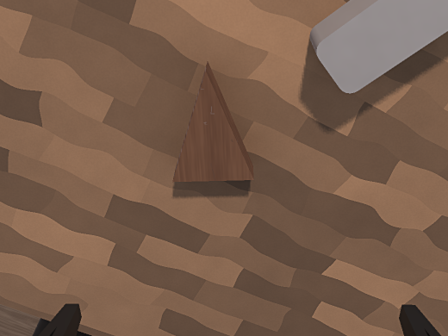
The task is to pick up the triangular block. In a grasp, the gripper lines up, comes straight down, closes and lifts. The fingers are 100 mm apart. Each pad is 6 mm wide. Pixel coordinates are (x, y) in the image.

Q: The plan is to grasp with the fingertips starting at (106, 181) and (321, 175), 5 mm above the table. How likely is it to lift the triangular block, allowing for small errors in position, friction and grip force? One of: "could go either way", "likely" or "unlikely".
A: could go either way
